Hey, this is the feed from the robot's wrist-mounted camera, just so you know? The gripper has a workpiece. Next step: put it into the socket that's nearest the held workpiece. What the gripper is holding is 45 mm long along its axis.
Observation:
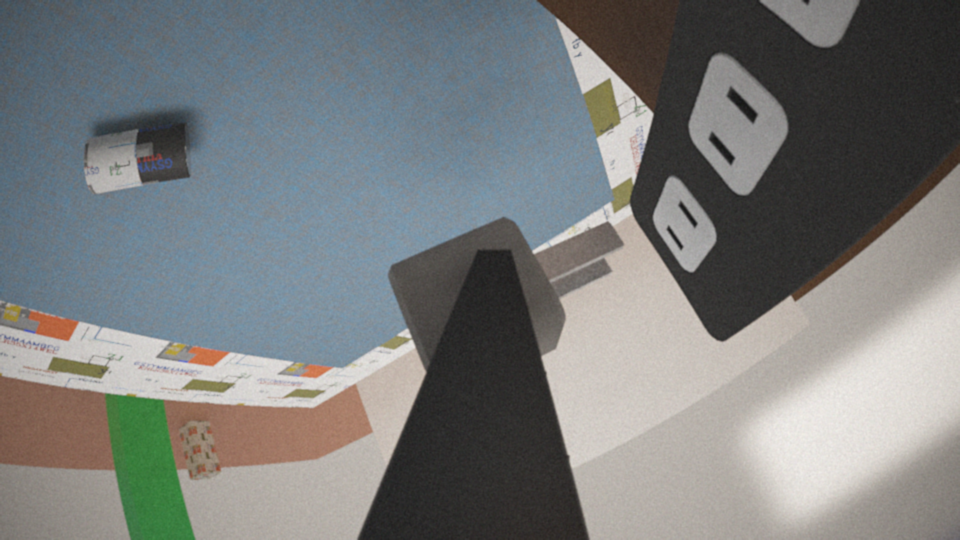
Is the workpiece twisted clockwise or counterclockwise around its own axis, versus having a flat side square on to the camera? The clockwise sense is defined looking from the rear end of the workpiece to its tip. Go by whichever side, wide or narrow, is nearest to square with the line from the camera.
counterclockwise
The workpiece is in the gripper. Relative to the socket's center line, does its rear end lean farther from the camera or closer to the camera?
closer
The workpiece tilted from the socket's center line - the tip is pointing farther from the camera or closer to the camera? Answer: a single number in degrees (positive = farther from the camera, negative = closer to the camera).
+3
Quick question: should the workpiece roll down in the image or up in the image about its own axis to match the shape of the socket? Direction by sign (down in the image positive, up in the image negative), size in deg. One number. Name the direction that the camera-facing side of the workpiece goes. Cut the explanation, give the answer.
0
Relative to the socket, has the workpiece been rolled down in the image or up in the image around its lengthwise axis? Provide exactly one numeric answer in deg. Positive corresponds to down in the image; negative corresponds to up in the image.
0
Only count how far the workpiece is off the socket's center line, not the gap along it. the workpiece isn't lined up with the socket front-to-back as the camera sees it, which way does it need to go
back, away from the camera
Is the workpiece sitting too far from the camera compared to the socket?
No
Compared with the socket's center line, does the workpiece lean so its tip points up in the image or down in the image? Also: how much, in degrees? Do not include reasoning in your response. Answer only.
1° down
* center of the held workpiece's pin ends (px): [611, 248]
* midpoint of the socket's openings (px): [681, 226]
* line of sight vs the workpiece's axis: 67°
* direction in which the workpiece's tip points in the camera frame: [0.91, -0.40, 0.11]
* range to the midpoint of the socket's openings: 11.8 cm
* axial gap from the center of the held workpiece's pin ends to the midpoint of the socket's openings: 25.3 mm
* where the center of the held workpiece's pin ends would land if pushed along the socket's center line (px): [699, 204]
